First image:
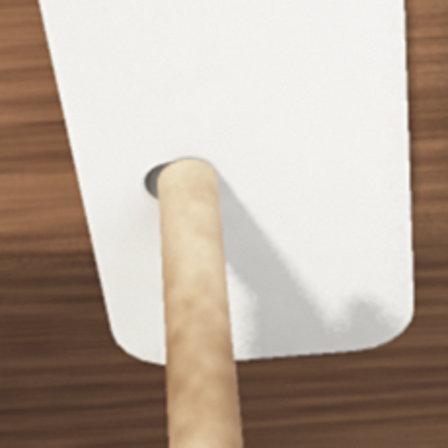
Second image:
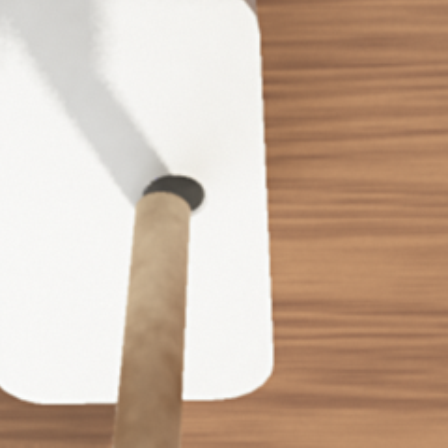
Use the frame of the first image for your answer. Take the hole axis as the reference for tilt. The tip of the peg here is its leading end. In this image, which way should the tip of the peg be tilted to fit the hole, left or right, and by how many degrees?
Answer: Right, 4 degrees
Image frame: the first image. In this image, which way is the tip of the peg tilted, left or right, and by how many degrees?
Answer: Left, 4 degrees
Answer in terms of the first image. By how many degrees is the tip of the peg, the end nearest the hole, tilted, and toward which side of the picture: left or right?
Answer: 4° to the left
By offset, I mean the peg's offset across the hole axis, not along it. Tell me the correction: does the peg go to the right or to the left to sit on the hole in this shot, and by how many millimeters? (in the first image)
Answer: To the left, 1.1 millimeters
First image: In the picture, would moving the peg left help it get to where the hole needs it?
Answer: Yes
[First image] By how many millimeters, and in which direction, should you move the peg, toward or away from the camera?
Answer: 1.4 mm away from the camera
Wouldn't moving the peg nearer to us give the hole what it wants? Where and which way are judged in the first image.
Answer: No
